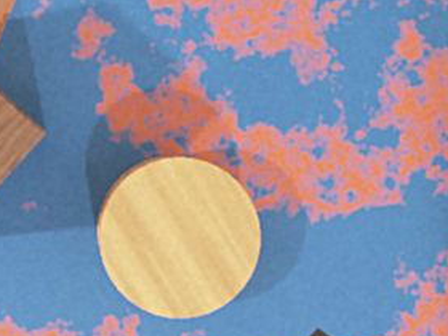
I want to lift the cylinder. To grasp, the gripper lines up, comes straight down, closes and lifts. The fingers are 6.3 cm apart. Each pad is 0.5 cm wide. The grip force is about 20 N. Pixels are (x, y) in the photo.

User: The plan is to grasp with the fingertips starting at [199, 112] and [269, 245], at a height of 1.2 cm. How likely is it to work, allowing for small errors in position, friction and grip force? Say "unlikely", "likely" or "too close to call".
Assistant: unlikely
